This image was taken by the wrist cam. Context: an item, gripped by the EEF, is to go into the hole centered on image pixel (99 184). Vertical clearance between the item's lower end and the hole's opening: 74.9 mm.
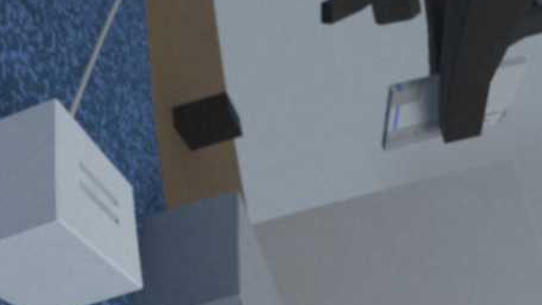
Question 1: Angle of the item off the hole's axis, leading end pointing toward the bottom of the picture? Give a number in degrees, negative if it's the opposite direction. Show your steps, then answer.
Leading end at [386, 120]
30 mm back along its center line: [506, 91]
If it were straight, that would be at [514, 92]
The difference has a component of 2.2 px toward the top of the picture
At about 4.23 px/mm, that's 2.2 / 4.23 = 0.5 mm
Its tail end leans asin(0.5 / 30) = 1° that way, so its leading end points toward the bottom of the picture
Answer: 1
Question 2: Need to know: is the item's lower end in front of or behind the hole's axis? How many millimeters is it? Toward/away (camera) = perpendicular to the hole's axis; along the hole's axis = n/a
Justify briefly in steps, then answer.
Leading end at [386, 120], hole at [99, 184]
Gap along the axis ≈ 74.9 mm
Pushed straight in, it lands at [77, 209]
Its miss has a component of 27.7 px toward the viewer
Scale that way ≈ 1.43 px/mm
Offset = 27.7 / 1.43 = 19.4 mm
Answer: In front, 19.4 mm
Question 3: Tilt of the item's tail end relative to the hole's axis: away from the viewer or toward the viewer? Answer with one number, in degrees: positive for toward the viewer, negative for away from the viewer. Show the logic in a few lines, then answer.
Leading end at [386, 120]
30 mm back along its center line: [506, 91]
If it were straight, that would be at [514, 92]
The difference has a component of 5.5 px away from the viewer
At about 1.05 px/mm, that's 5.5 / 1.05 = 5.2 mm
Its tail end leans asin(5.2 / 30) = 10° that way, so its leading end points toward the viewer
Answer: -10
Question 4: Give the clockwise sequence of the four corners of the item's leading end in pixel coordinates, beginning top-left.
[388, 85], [392, 92], [384, 151], [381, 144]
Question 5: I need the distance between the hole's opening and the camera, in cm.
18.8 cm
